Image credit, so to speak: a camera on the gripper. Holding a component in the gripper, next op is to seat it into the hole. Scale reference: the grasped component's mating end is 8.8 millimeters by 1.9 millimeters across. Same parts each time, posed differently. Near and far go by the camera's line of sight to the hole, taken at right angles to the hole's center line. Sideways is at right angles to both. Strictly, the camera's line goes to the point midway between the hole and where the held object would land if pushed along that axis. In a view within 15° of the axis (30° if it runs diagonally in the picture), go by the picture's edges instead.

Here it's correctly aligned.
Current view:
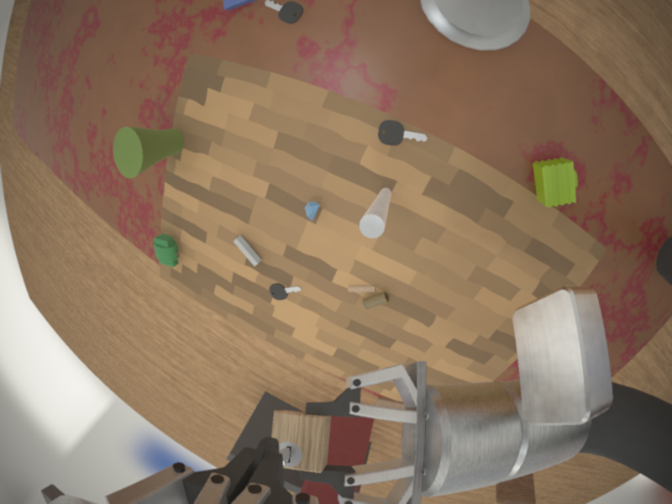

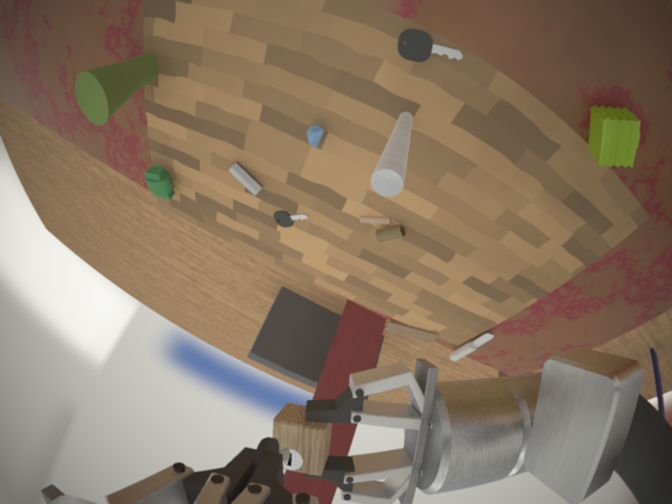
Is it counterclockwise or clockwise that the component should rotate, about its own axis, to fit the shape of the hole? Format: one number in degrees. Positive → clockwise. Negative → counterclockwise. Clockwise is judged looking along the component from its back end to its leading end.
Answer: +3
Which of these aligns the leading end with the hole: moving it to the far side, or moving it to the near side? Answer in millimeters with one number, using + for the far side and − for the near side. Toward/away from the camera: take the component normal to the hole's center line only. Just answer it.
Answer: +5.6
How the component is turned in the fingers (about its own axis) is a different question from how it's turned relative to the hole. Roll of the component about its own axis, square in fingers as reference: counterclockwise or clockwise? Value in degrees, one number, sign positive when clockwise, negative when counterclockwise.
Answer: 0
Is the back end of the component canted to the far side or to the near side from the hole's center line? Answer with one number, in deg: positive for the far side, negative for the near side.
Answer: -21
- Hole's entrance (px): [289, 459]
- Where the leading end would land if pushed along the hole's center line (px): [290, 451]
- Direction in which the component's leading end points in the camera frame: [0.09, 0.49, 0.87]

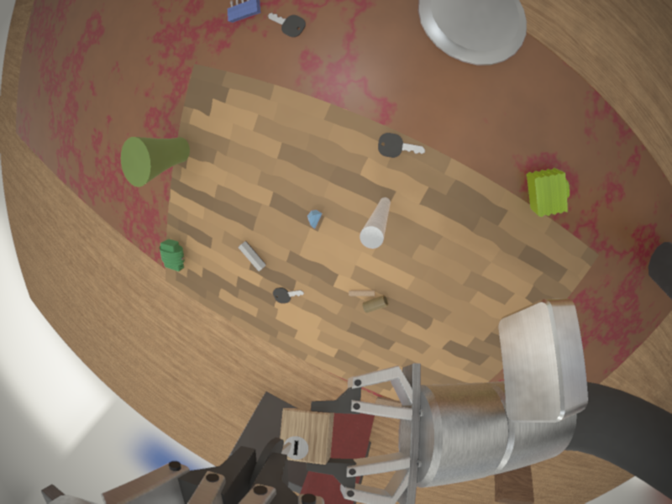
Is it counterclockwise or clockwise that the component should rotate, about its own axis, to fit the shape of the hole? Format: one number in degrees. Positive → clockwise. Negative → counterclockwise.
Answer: -14
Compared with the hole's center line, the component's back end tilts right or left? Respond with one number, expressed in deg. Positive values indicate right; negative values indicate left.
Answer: 0
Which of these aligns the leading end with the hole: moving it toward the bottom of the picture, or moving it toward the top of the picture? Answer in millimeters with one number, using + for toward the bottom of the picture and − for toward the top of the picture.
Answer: +2.3
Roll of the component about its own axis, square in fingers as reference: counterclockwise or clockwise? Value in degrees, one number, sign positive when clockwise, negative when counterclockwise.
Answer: +14
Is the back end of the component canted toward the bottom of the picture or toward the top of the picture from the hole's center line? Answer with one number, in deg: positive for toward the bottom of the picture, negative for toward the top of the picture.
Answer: +5
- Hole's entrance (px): [296, 447]
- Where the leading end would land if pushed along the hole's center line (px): [296, 444]
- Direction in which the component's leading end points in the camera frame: [0.09, 0.41, 0.91]

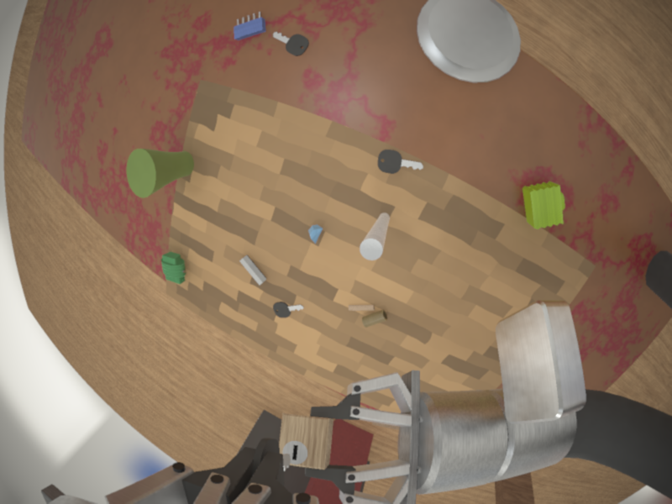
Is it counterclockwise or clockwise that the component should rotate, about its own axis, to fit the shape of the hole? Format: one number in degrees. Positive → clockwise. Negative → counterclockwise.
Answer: +1
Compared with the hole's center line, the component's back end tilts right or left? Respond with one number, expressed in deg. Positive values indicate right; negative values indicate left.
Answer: -1
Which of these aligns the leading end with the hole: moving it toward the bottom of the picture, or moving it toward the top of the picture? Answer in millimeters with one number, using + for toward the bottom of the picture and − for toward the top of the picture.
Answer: -3.3
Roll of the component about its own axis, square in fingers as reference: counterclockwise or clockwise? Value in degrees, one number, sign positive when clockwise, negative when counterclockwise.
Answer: -1
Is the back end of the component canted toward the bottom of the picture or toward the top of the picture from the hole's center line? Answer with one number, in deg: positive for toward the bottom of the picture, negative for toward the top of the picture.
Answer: -1
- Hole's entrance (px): [295, 452]
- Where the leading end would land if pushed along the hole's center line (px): [295, 457]
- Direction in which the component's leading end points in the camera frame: [0.09, 0.57, 0.82]

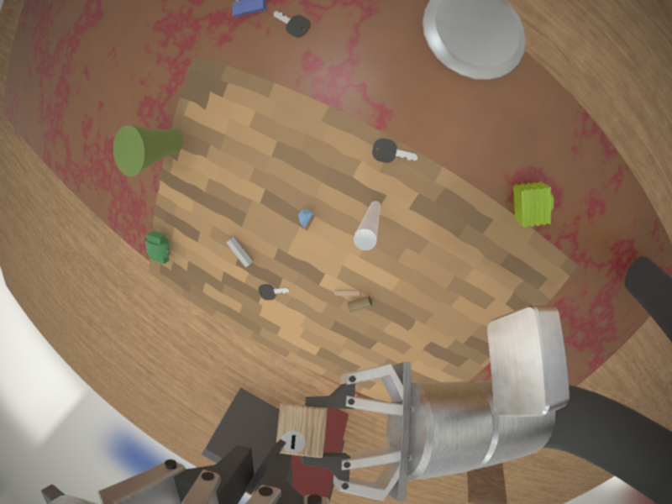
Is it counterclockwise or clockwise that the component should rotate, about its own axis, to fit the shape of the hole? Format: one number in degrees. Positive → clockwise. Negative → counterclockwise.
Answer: -25
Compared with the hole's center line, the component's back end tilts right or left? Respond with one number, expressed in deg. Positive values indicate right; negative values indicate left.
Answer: 0
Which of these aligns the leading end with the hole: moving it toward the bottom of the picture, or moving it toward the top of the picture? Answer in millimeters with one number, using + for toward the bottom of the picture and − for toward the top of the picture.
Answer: -0.5
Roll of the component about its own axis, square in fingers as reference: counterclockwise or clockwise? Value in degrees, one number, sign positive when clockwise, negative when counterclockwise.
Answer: +25
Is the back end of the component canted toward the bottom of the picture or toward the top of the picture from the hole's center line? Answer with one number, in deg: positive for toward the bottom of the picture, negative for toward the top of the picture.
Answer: +5
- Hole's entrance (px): [293, 442]
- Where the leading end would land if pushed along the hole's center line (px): [288, 442]
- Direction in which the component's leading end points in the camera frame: [0.00, 0.41, 0.91]

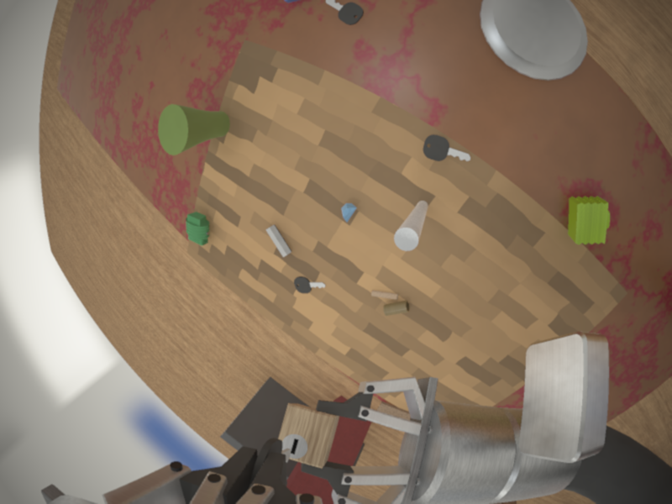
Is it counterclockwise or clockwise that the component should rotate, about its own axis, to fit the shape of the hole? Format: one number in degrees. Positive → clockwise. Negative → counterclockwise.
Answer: 0
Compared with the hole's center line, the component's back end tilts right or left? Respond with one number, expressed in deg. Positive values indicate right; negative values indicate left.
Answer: 0
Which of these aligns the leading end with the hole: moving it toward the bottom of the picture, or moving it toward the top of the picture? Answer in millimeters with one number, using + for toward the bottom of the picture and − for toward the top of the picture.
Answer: -3.8
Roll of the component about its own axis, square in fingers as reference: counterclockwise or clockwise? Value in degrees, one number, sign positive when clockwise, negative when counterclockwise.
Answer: +10
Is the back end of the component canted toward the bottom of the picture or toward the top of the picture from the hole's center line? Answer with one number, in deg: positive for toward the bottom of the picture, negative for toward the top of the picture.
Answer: -1
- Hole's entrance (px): [294, 446]
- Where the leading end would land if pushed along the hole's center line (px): [292, 452]
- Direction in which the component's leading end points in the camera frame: [0.09, 0.50, 0.86]

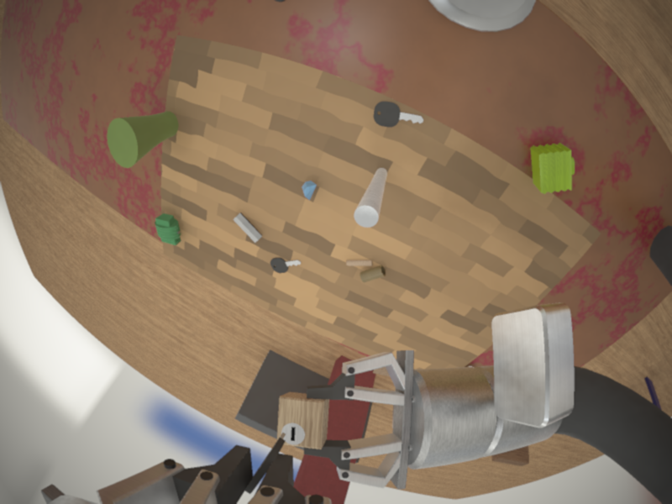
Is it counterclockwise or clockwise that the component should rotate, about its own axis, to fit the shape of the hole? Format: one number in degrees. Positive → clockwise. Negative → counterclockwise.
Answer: -27
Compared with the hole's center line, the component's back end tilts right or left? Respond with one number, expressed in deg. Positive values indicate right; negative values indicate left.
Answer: +5
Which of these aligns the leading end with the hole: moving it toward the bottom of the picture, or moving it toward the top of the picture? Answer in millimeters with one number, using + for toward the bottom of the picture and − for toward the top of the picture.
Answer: +5.3
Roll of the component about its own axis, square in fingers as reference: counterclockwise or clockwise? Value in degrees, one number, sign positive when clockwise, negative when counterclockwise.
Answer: +28
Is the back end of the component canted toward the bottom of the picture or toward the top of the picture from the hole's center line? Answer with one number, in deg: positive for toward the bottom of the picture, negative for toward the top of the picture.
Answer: +5
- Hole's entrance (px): [293, 434]
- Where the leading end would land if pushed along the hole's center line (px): [293, 426]
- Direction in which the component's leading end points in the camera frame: [0.01, 0.27, 0.96]

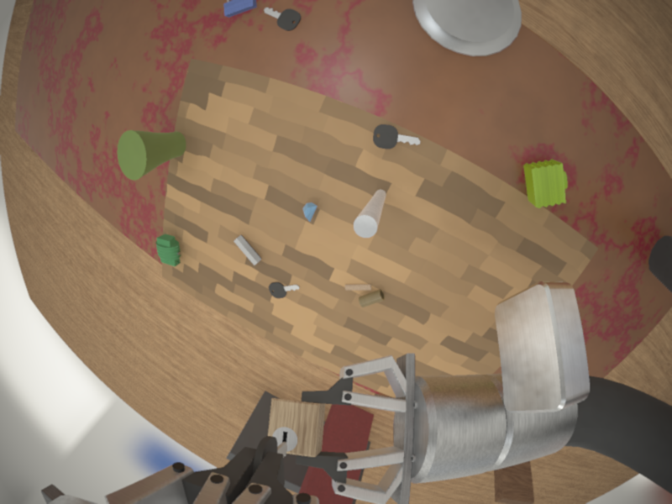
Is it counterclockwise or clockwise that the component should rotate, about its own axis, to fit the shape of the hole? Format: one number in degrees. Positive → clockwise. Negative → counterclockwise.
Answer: 0
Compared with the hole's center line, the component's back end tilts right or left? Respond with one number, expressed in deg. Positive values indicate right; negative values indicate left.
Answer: +2
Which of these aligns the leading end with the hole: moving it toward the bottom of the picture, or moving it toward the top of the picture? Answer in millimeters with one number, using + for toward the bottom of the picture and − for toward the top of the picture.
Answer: -3.9
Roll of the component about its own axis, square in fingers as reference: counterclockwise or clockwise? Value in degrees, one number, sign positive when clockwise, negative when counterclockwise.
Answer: 0
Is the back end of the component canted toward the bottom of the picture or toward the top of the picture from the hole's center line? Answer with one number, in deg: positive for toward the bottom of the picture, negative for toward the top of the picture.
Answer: +5
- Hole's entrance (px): [284, 439]
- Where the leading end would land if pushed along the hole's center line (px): [290, 446]
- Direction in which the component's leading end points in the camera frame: [0.05, 0.42, 0.91]
